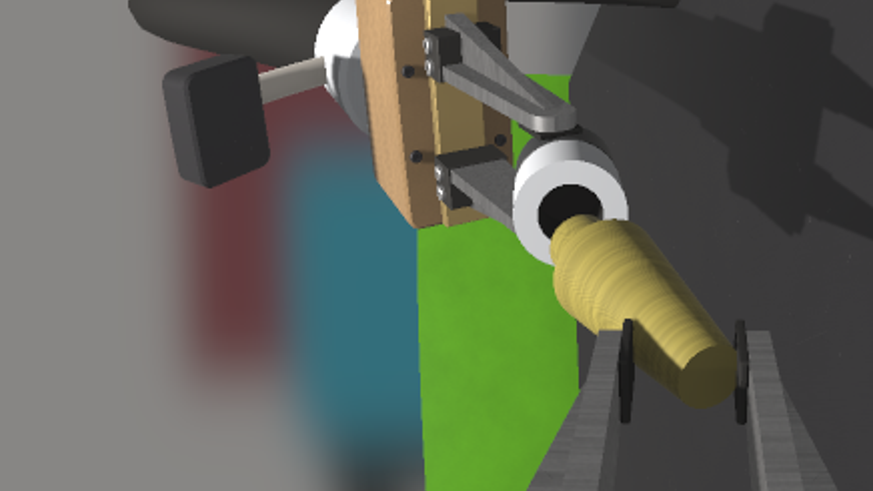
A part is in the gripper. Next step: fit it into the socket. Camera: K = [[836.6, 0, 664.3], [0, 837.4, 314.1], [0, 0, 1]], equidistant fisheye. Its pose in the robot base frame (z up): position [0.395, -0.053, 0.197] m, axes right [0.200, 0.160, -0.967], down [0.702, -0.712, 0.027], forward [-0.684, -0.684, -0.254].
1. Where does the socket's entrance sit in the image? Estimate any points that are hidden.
(570, 215)
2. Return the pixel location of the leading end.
(579, 244)
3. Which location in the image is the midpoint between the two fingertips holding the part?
(683, 348)
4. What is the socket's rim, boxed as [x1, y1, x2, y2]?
[537, 183, 603, 245]
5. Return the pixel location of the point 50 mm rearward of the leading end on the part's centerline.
(668, 334)
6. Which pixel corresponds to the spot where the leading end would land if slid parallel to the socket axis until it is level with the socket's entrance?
(576, 225)
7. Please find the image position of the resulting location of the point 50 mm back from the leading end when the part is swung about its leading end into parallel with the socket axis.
(593, 345)
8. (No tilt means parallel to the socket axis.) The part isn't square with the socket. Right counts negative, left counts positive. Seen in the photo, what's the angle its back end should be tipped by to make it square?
18°
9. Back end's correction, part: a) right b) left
b
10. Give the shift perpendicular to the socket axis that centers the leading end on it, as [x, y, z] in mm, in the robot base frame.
[-0.9, 2.6, 1.8]
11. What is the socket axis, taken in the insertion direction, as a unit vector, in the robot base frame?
[-0.95, -0.28, -0.09]
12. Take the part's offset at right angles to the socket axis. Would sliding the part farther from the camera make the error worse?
Yes
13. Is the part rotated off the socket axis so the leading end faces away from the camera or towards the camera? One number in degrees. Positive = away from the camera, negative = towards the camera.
-1
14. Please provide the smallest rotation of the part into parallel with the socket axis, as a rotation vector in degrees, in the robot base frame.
[5, -17, -2]
